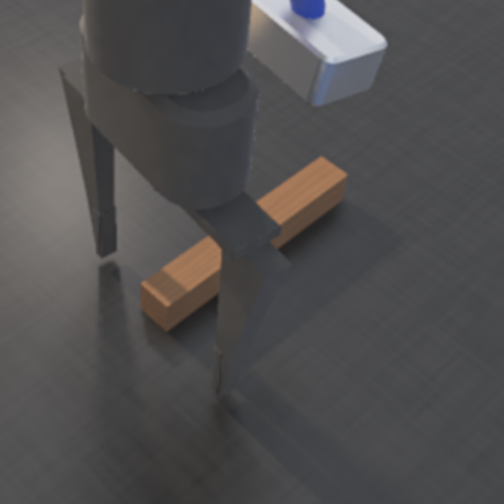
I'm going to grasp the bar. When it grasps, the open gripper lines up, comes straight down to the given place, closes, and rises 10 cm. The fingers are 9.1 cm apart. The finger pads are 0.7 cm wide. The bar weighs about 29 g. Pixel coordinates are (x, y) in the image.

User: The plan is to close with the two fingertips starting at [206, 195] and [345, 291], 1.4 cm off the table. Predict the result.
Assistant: It's held firmly, and lifts cleanly.
